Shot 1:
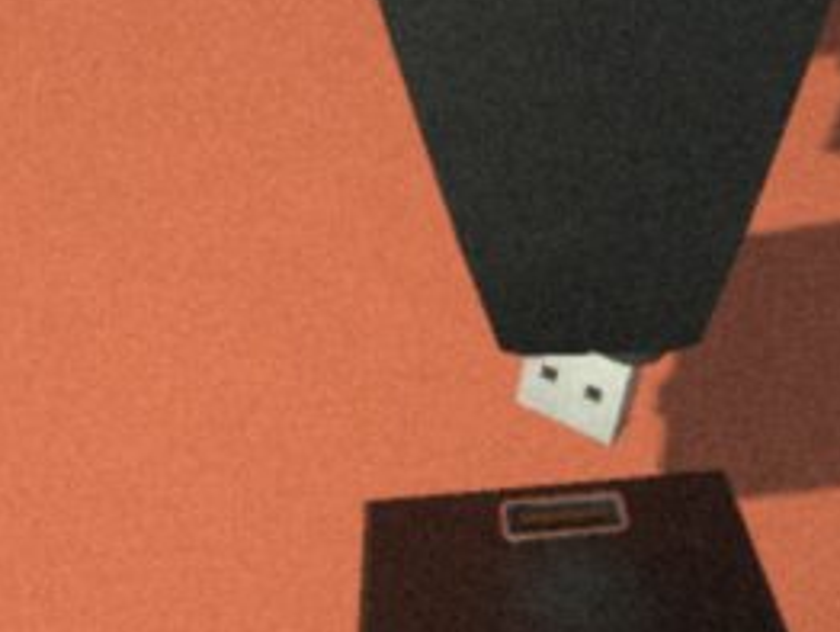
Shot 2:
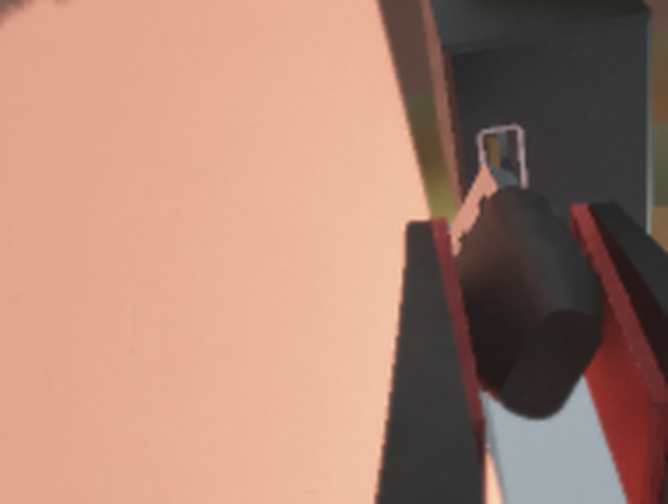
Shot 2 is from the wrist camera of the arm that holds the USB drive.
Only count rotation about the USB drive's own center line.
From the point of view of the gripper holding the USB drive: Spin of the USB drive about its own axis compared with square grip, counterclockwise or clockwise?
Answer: clockwise

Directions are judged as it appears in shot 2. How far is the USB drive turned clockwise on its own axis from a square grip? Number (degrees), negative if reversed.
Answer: 30

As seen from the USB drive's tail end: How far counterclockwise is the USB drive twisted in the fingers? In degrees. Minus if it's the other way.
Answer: -30
